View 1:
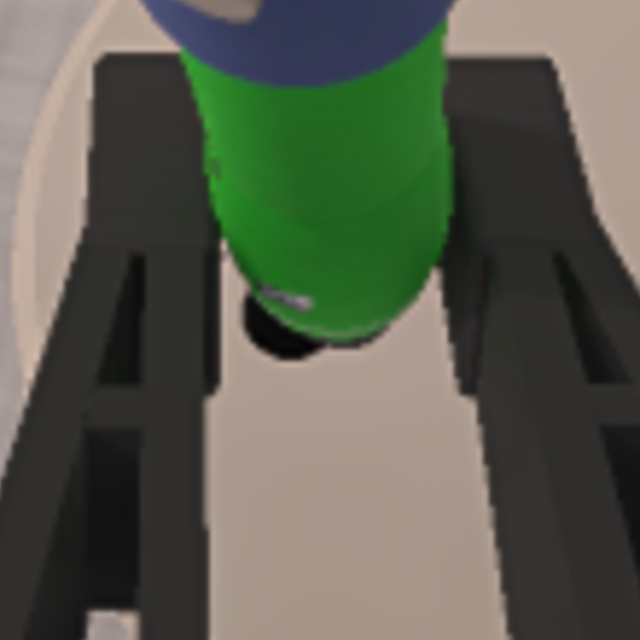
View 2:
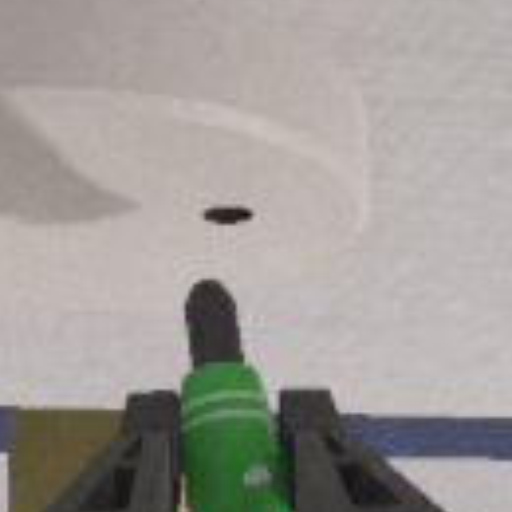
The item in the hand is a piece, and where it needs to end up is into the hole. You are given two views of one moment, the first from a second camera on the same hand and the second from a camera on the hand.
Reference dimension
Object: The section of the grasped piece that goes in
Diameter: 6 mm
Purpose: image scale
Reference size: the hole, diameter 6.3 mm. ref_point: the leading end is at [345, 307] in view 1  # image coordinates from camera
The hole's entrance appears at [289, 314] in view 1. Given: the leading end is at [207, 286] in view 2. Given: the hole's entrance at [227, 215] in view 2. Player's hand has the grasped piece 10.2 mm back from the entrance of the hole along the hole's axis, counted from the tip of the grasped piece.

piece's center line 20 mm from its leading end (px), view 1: [335, 217]
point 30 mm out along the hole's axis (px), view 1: [320, 79]
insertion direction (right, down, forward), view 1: [0.00, 0.43, 0.90]
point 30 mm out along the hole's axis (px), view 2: [233, 461]
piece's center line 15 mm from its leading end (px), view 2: [223, 405]
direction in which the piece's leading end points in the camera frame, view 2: [-0.13, -0.89, 0.44]
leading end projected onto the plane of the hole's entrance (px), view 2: [205, 204]
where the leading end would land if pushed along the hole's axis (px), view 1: [333, 372]

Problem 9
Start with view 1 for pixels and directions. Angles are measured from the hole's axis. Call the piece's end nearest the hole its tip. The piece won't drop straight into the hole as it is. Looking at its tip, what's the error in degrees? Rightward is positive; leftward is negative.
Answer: +4°

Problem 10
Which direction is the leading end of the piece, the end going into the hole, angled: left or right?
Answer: right

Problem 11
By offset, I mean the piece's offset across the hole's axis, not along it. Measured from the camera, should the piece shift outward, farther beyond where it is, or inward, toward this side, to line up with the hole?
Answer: Outward

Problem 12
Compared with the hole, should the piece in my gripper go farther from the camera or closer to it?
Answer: It should go farther from the camera.

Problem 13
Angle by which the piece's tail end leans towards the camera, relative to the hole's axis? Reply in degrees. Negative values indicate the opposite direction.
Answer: 11

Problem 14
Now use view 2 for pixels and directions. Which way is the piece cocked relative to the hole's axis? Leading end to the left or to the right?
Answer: left

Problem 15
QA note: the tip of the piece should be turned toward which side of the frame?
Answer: Right
